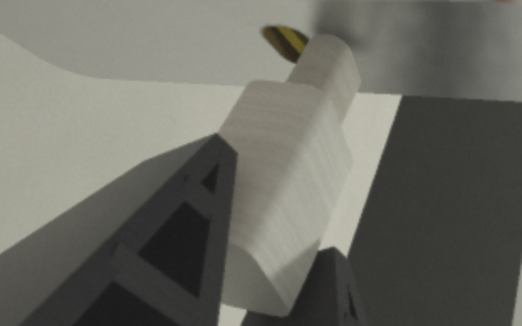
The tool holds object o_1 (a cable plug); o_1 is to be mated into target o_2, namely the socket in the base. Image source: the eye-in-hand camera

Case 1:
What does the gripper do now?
Tilt the cable plug's tail end 10° to the right and 14° away from the viewer, pivoting on its leading end. Roll it 3° anticlockwise, as seen from its tail end. Shift the cable plug 6.4 mm to the left and 2.7 mm away from the viewer. Then push it straight in.

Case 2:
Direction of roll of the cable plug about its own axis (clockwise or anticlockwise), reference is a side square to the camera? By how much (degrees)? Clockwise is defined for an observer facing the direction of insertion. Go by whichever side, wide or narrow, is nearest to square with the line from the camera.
32° anticlockwise

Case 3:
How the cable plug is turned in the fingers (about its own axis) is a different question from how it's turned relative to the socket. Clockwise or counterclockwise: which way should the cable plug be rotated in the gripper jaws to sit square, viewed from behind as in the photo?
Counterclockwise

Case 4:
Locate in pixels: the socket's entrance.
(294, 47)

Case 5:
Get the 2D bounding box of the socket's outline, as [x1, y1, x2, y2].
[261, 25, 325, 66]

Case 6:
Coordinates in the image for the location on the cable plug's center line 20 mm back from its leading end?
(278, 175)

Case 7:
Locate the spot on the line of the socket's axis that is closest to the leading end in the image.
(291, 57)

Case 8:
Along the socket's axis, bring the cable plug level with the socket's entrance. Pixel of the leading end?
(338, 51)
